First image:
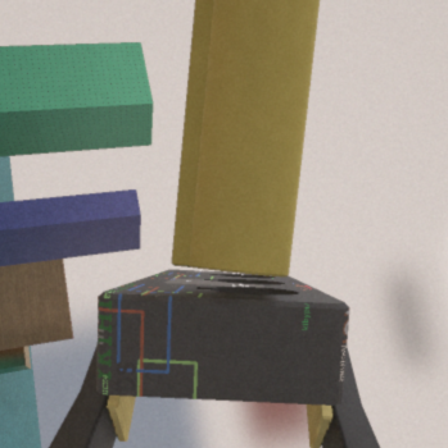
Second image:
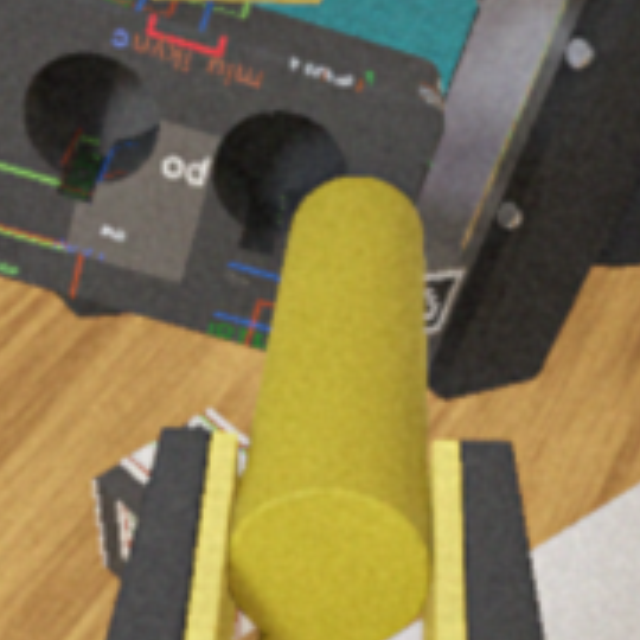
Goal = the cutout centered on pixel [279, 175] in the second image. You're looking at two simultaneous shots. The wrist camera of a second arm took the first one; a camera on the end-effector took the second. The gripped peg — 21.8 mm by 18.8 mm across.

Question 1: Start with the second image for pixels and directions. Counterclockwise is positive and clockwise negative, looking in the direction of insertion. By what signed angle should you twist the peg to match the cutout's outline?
+5°
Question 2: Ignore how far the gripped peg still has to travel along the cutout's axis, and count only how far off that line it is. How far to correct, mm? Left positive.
12 mm
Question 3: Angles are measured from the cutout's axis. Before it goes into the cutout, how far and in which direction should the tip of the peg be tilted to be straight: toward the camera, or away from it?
4° toward the camera
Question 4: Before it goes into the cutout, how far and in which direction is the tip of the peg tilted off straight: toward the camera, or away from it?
4° away from the camera
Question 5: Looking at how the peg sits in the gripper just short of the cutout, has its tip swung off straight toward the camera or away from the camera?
Its tip has swung 4° away from the camera.
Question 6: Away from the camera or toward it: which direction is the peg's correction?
Toward the camera.
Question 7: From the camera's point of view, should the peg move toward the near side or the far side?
Toward the near side.
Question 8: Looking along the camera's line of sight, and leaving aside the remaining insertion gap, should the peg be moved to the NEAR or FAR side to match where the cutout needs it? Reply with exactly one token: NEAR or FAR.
NEAR
